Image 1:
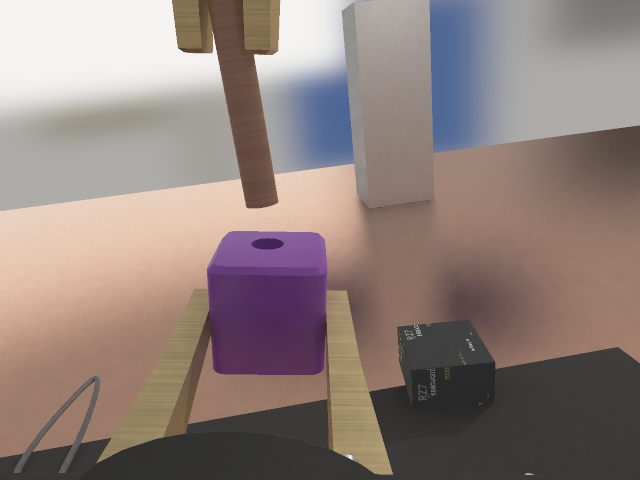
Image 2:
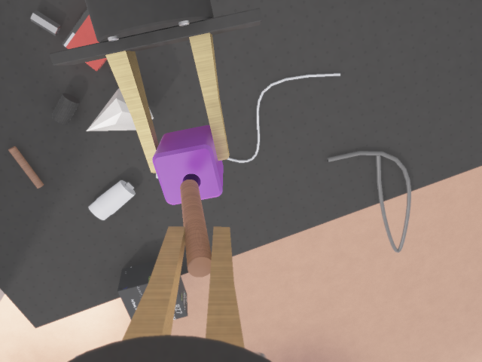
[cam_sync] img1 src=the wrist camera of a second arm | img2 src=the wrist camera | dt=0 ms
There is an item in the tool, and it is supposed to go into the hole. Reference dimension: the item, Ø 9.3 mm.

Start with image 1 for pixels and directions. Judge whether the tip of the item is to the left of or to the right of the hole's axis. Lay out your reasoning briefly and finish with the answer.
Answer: Tip at [262, 204], hole at [267, 243]
Gap along the axis ≈ 13.4 mm
Pushed straight in, it lands at [263, 247]
Its miss has a component of 4.4 px to the left
Scale that way ≈ 3.37 px/mm
Offset = 4.4 / 3.37 = 1.3 mm
Answer: left

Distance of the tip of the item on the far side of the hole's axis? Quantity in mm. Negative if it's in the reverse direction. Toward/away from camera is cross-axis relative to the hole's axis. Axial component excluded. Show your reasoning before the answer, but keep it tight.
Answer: Image 1: tip at [262, 204], hole at [267, 243]
Image 2: tip at [189, 187], hole at [191, 181]
Let g be the gap along the axis, d the offset away from image 1's camera, and s the offset to the right in image 1
s ≈ -1.3 mm
In image 1 it looks 11.3 mm out along the axis: 0.94 g + 0.35 d = 11.3
In image 2 it looks 3.1 mm out along the axis: 0.47 g + 0.76 d + 0.44 s = 3.1
Solving: g = 13.3 mm, d = -3.4 mm
Answer: -3.4

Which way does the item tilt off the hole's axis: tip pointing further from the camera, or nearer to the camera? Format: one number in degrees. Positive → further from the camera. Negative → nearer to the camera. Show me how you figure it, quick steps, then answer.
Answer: If it were straight, the item would be seen about 74° from end-on
It's seen about 78° from end-on
Its back end leans 78 - 74 = 4° further from the camera, so its tip points nearer to the camera
Answer: -4

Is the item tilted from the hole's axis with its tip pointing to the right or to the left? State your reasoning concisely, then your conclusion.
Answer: Tip at [262, 204]
50 mm back along its center line: [228, 12]
If it were straight, that would be at [258, 9]
The difference has a component of 31.2 px to the left
At about 4.05 px/mm, that's 31.2 / 4.05 = 7.7 mm
Its back end leans asin(7.7 / 50) = 9° that way, so its tip points to the right
Answer: right
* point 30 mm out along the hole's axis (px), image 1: [266, 143]
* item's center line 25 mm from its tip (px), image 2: [193, 214]
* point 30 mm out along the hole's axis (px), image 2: [185, 211]
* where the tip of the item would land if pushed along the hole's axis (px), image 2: [191, 175]
